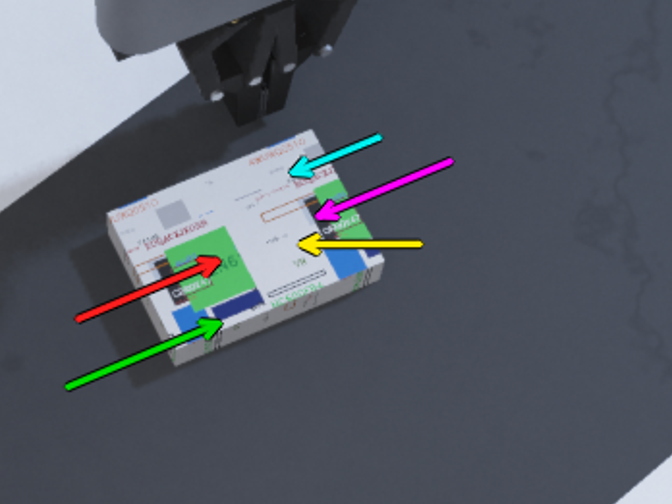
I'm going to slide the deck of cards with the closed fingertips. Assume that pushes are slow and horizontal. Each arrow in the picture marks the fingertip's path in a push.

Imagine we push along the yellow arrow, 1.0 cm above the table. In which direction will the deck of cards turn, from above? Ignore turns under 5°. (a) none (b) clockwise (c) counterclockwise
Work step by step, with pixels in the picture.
The push goes from [419, 243] to [301, 244].
In the picture, it goes mostly left.
The center of mass is at [243, 246].
The push's line passes through the center of mass.
Pushing left, through the center of mass, slides it with almost no turn.
Answer: a
